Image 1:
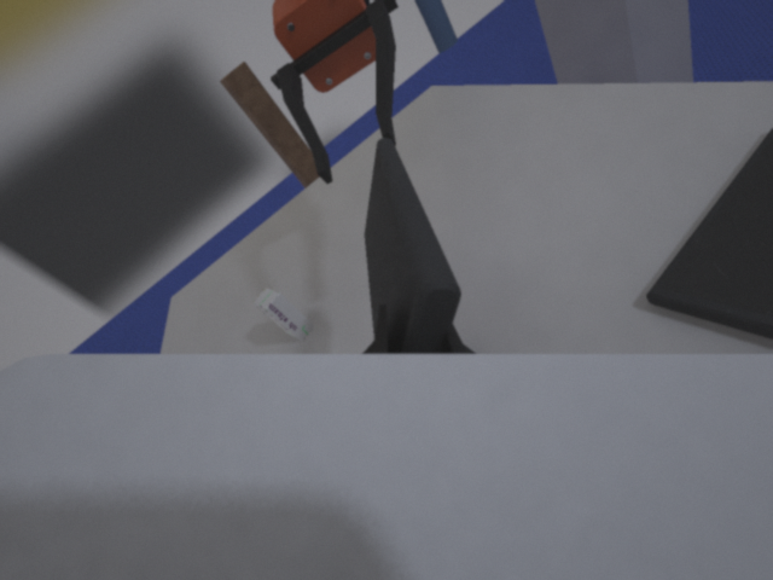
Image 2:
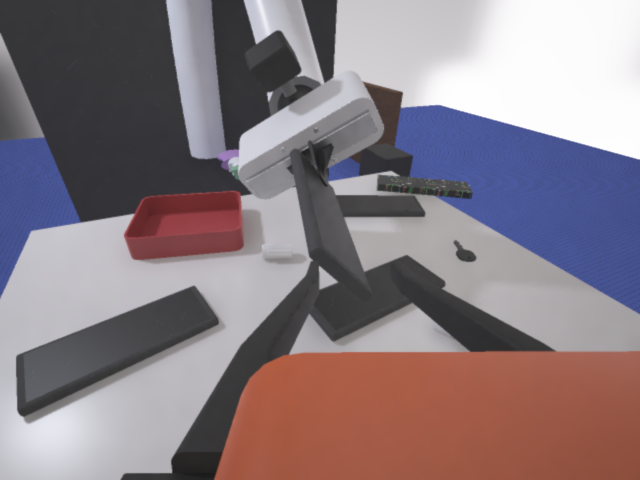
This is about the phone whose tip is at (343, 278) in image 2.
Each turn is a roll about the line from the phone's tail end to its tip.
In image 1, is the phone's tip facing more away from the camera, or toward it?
away
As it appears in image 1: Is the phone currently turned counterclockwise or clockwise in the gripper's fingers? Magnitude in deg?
9° clockwise
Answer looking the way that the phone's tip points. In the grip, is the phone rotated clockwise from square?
yes
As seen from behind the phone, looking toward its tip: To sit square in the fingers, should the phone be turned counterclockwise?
yes
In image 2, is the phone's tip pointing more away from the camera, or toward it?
toward
